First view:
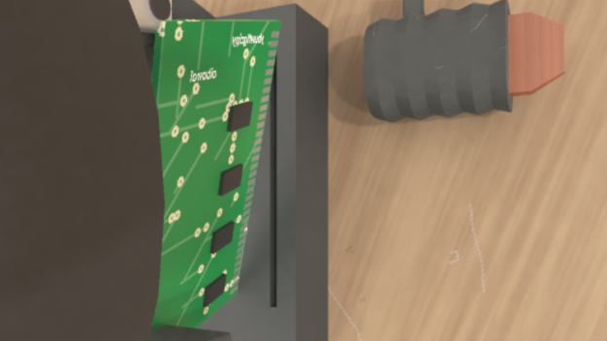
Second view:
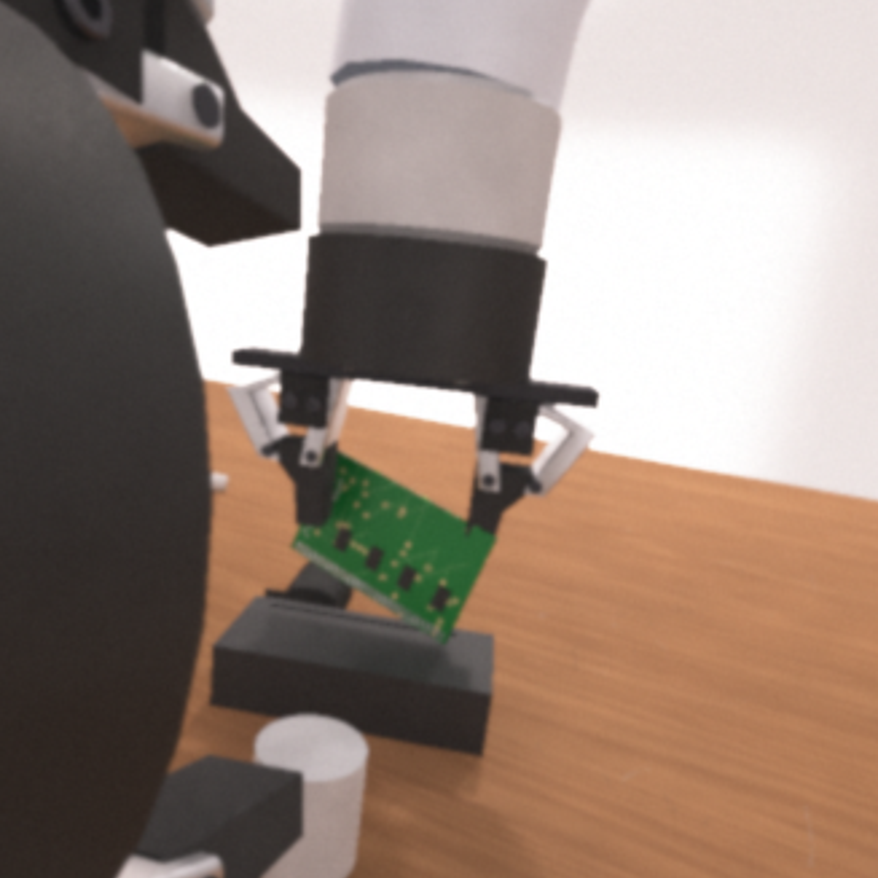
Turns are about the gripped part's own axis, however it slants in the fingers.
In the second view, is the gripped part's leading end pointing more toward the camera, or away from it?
Away
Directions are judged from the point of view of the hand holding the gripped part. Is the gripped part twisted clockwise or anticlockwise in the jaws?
Clockwise
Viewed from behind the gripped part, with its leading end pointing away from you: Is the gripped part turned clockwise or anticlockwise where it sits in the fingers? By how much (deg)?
Clockwise, 19°
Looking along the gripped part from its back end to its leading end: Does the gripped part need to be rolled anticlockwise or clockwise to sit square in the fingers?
Anticlockwise
